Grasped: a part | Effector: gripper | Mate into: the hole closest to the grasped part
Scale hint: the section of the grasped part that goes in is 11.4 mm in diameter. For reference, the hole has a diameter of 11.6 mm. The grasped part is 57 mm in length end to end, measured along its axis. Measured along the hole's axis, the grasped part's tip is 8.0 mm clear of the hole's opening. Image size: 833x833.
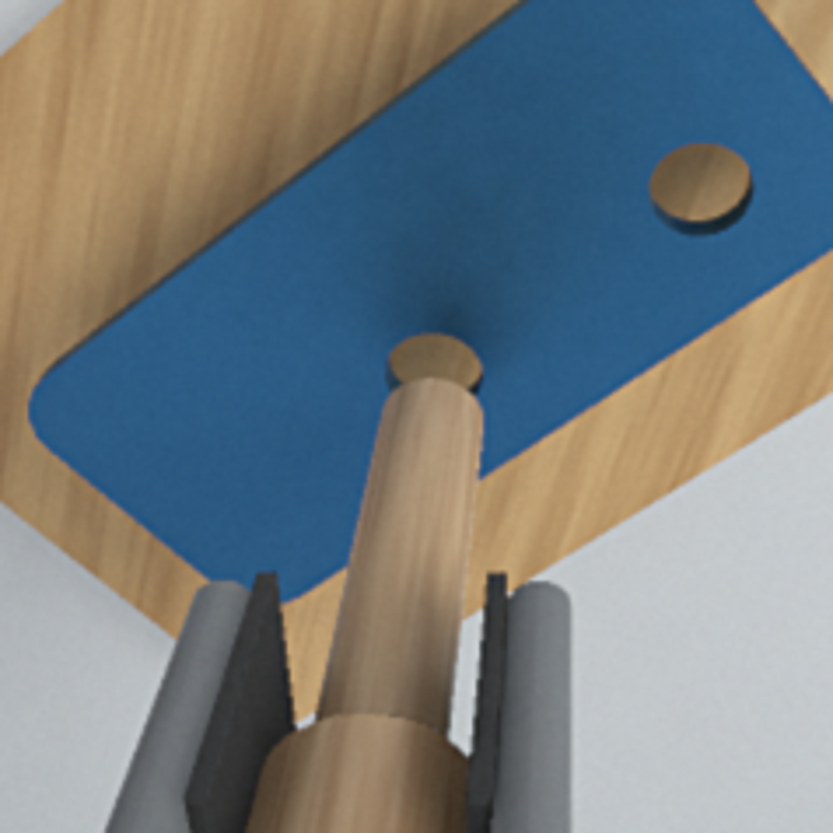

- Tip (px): [432, 419]
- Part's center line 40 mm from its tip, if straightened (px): [379, 726]
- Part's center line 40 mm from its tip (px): [380, 736]
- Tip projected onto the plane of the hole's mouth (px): [440, 376]
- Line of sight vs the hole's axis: 37°
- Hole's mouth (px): [433, 374]
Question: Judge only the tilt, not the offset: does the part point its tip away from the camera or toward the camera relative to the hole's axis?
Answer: Toward
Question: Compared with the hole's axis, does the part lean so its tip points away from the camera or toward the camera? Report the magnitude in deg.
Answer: Toward, 2°
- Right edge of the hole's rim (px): [481, 382]
